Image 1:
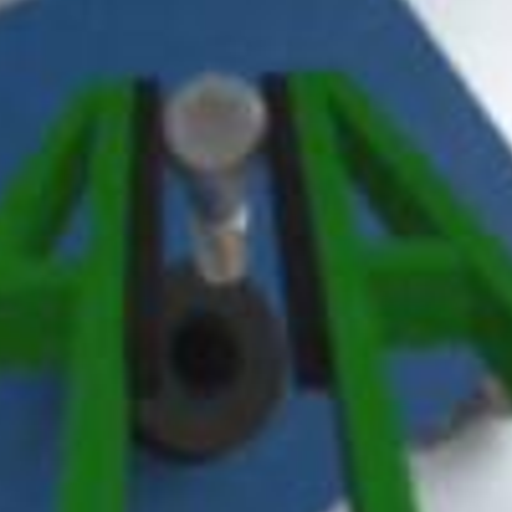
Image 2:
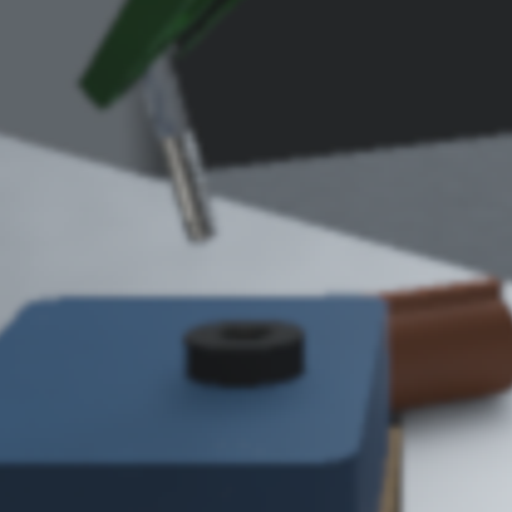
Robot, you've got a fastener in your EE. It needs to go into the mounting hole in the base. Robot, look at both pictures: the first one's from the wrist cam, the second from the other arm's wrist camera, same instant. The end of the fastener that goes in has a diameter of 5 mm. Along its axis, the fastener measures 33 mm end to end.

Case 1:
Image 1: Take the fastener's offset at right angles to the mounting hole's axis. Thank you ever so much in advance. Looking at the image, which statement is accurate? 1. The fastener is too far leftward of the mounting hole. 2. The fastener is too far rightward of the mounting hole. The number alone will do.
1
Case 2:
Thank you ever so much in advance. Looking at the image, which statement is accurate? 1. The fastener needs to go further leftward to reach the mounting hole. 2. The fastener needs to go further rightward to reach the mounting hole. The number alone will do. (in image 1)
2
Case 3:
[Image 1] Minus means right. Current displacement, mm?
2.9 mm
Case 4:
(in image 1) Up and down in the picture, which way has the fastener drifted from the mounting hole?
Up
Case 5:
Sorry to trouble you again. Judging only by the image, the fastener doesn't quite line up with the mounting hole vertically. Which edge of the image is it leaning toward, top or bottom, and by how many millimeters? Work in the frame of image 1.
Top, 4.7 mm
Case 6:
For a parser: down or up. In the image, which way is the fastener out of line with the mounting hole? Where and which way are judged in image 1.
up
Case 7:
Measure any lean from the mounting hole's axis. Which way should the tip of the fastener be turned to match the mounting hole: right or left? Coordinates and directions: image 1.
Left
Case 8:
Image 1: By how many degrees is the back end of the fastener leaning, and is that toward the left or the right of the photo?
20°, toward the left.
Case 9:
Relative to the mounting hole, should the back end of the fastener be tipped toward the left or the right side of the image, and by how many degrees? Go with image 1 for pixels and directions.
Toward the right side, 20 degrees
